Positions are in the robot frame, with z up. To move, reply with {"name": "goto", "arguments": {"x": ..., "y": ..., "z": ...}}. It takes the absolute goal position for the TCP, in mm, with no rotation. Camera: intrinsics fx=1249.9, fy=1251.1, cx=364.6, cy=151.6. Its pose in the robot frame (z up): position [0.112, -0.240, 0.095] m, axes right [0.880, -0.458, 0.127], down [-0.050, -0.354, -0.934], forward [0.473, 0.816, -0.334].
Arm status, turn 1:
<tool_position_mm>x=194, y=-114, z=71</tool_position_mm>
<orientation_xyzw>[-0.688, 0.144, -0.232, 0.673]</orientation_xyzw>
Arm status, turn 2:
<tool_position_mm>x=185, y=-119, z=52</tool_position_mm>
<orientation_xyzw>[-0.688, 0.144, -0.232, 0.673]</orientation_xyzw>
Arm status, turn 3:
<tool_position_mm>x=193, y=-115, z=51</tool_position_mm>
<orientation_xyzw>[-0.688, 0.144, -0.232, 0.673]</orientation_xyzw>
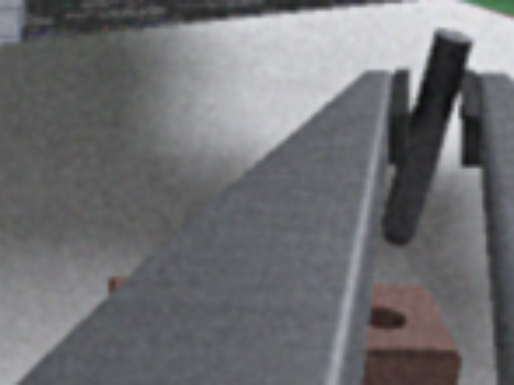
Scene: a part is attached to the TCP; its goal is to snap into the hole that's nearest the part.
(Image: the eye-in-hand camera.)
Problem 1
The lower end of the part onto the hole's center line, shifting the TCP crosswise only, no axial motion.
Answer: {"name": "goto", "arguments": {"x": 194, "y": -114, "z": 51}}
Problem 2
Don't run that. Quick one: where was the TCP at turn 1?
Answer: x=194, y=-114, z=71
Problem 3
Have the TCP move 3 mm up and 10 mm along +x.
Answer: {"name": "goto", "arguments": {"x": 203, "y": -115, "z": 54}}
